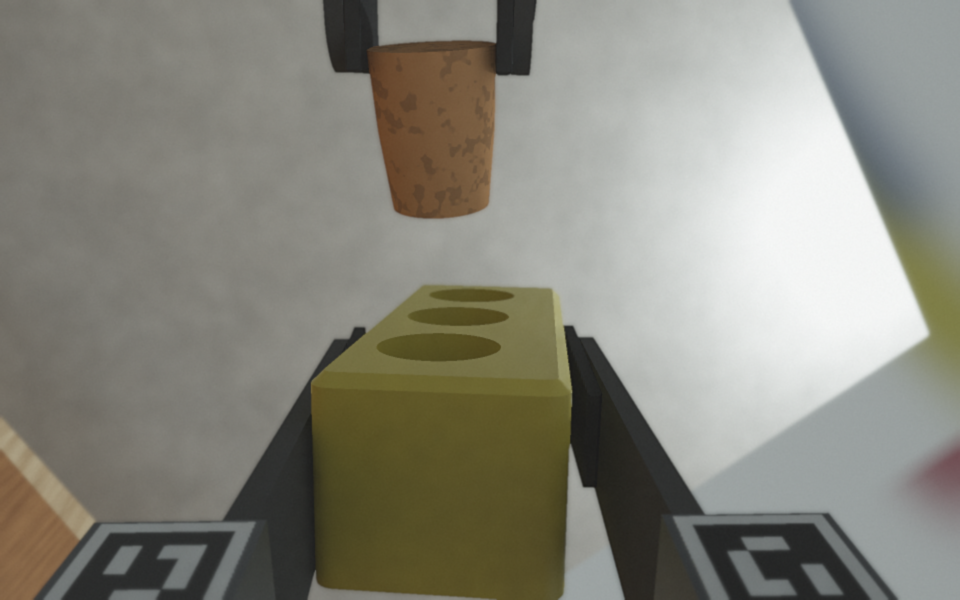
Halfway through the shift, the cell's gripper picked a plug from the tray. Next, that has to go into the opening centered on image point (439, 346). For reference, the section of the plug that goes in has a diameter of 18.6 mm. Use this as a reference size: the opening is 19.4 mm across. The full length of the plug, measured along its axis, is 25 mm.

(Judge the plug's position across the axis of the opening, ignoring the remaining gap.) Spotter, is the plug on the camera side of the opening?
No
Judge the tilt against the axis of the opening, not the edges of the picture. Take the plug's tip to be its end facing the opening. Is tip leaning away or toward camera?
away
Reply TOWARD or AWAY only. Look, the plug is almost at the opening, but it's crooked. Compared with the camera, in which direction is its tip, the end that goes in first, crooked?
AWAY
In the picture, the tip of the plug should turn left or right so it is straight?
left
